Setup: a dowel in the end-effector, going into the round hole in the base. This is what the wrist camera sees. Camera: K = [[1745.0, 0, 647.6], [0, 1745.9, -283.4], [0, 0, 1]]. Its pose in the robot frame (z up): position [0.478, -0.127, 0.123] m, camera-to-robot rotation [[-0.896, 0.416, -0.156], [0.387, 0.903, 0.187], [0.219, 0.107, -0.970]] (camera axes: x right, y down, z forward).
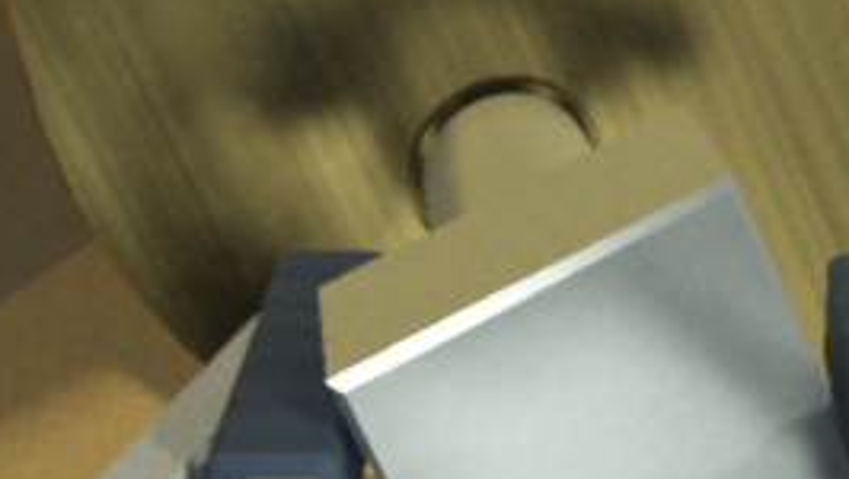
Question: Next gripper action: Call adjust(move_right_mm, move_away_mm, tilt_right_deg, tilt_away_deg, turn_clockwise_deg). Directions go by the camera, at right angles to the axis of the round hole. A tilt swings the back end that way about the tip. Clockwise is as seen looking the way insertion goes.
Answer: adjust(0.0, -0.1, 0, 0, 0)

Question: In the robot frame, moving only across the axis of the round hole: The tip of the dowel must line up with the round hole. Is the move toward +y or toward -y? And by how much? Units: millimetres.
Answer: -y, 0.1 mm

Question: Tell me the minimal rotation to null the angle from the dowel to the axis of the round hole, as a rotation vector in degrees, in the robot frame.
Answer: [0, 0, 0]

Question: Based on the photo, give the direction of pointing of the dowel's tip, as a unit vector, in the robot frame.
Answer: [0.00, 0.00, -1.00]

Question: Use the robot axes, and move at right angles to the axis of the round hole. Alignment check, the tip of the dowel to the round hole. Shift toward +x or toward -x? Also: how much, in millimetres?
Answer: 0.0 mm
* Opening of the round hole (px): [506, 170]
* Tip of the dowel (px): [508, 177]
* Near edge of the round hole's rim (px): [475, 90]
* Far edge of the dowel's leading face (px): [537, 252]
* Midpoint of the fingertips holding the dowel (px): [608, 307]
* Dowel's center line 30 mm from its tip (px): [597, 399]
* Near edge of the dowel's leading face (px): [479, 101]
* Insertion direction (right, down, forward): [-0.22, -0.11, 0.97]
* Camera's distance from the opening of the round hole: 12.0 cm
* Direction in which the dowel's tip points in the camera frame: [-0.22, -0.11, 0.97]
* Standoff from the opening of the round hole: 1.2 mm
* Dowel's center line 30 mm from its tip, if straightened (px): [595, 399]
